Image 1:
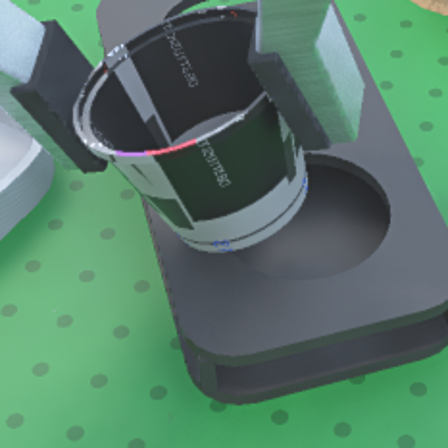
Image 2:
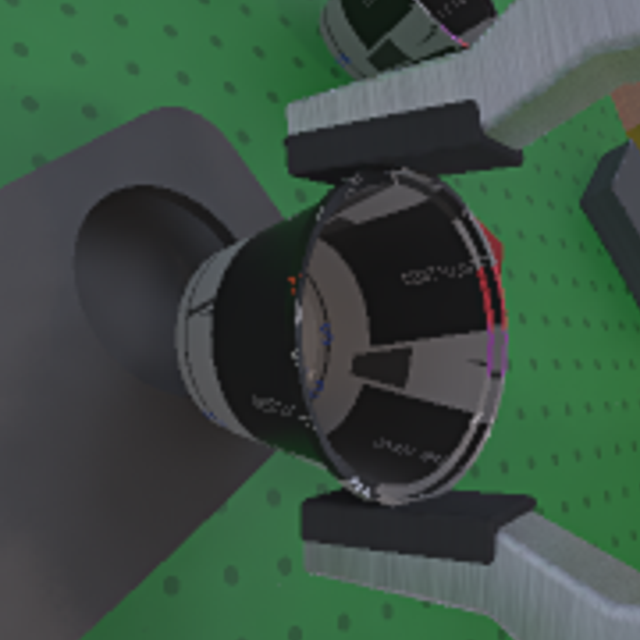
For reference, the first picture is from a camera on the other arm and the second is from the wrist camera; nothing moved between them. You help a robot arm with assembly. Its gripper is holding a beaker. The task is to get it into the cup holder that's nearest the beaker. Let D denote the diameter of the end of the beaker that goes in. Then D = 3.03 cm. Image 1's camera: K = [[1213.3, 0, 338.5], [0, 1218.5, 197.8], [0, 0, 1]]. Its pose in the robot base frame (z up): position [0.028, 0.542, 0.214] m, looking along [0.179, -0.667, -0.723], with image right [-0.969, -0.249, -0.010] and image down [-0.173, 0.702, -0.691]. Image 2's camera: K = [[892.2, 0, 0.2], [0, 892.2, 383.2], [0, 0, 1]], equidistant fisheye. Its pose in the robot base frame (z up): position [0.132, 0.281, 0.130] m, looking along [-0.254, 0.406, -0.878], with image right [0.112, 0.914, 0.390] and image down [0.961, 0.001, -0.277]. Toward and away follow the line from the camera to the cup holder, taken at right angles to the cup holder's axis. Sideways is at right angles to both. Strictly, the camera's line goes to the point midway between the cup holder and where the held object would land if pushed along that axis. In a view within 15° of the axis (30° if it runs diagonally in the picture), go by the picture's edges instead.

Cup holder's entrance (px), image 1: [304, 213]
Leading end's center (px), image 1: [240, 199]
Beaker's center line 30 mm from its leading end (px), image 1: [187, 92]
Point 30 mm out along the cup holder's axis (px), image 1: [300, 112]
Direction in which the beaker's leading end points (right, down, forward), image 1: [0.30, 0.70, 0.65]
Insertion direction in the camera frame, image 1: [0.01, 0.69, 0.72]
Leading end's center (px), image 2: [251, 339]
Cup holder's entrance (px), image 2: [174, 286]
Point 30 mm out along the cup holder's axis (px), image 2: [288, 210]
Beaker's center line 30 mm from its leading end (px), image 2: [393, 334]
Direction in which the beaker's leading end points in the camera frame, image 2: [-0.42, -0.02, 0.91]
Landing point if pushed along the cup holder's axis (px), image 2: [220, 355]
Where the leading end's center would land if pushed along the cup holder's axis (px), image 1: [243, 226]

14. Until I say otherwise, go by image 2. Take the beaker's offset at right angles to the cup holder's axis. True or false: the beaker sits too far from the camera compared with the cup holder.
True

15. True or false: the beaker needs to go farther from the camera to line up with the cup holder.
False

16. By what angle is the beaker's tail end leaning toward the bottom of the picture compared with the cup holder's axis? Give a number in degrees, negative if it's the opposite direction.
+16

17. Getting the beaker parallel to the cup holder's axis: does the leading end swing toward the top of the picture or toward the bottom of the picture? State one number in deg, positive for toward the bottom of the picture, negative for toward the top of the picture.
+16
